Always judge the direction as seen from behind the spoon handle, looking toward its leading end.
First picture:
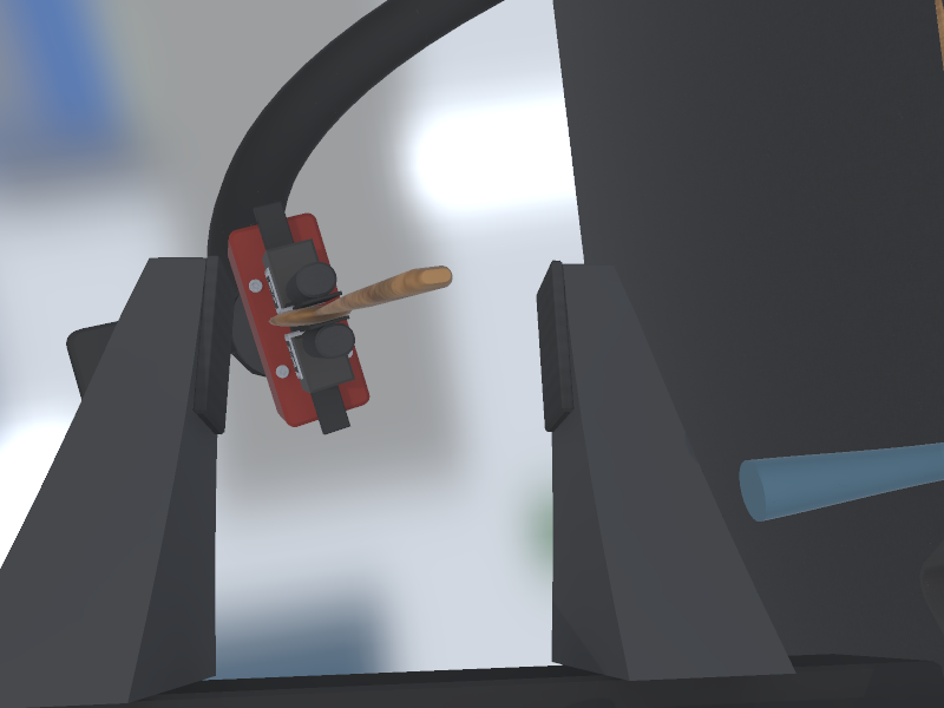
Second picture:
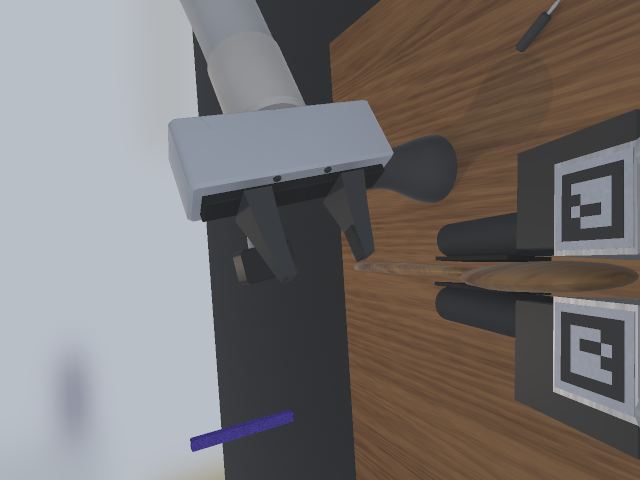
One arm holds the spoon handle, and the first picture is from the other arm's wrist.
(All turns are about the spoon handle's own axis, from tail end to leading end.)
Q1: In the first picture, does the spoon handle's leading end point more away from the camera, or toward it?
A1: Toward
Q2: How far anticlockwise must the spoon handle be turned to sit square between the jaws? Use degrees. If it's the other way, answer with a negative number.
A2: -8
